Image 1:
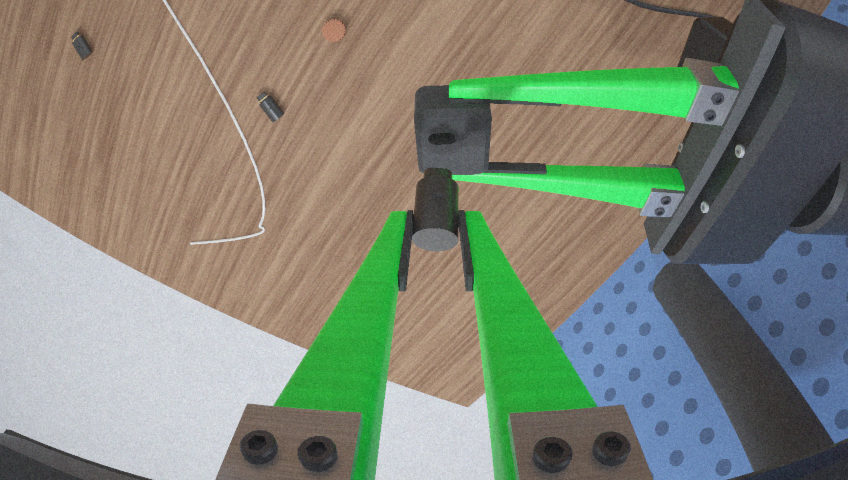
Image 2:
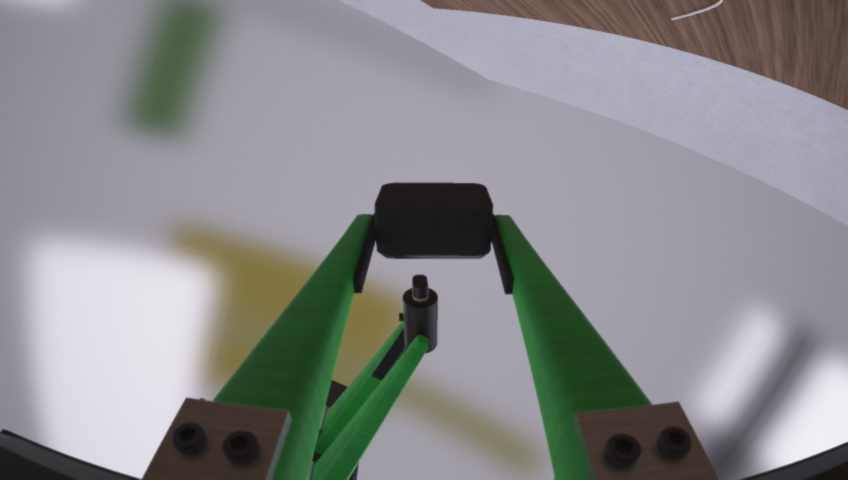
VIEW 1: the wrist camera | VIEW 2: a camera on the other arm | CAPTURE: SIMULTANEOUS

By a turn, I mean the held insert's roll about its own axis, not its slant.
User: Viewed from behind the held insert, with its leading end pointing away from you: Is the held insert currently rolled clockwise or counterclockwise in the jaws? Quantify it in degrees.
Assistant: clockwise, 4°
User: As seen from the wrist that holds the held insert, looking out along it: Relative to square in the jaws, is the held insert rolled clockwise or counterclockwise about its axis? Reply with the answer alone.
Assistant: clockwise
